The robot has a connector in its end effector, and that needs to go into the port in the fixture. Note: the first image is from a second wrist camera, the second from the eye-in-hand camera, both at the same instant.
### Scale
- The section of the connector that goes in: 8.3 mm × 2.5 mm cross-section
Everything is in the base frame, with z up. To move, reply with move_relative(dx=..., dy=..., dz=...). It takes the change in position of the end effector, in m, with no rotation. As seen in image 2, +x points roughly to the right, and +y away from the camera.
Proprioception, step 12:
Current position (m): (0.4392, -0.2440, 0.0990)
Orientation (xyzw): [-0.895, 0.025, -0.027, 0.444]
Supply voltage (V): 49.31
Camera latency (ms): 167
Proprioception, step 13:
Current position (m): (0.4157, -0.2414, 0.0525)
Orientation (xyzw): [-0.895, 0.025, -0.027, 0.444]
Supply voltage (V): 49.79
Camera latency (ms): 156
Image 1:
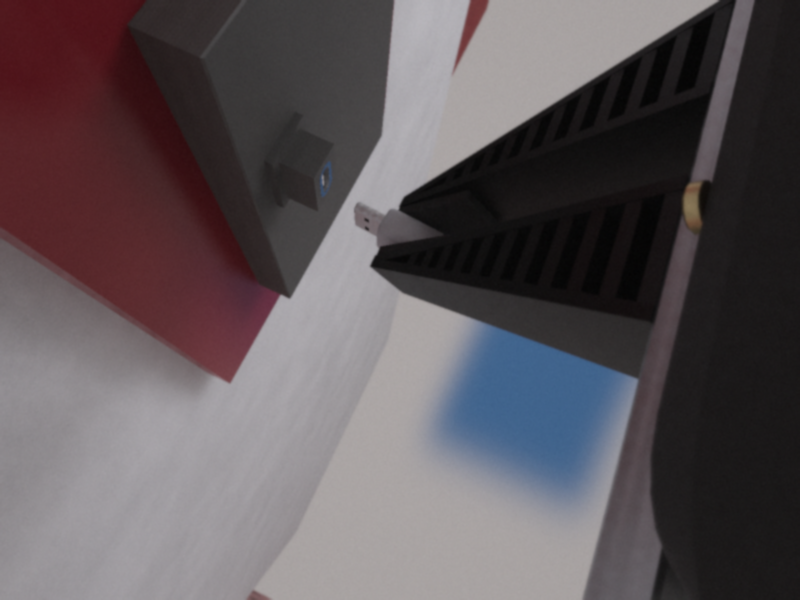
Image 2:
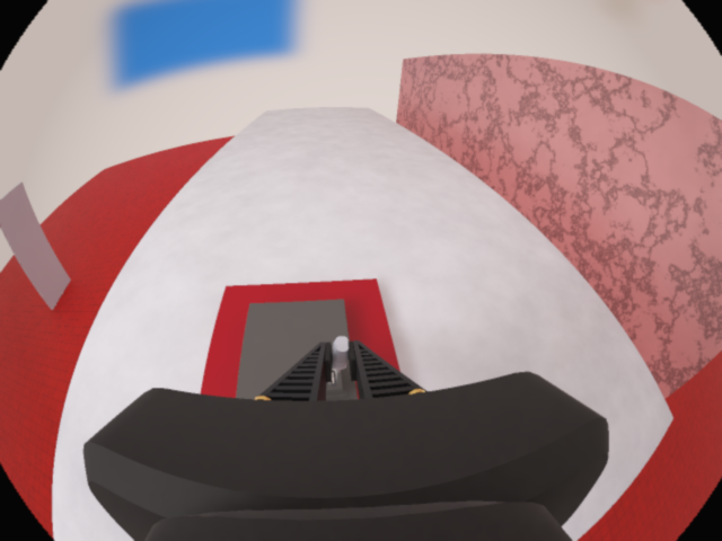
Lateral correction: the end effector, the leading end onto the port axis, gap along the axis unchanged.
move_relative(dx=-0.0032, dy=-0.0024, dz=0.0000)

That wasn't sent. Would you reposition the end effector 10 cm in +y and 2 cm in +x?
move_relative(dx=0.0200, dy=0.1000, dz=0.0000)

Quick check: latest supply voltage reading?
49.79 V

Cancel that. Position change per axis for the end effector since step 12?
(-0.0235, 0.0026, -0.0465)
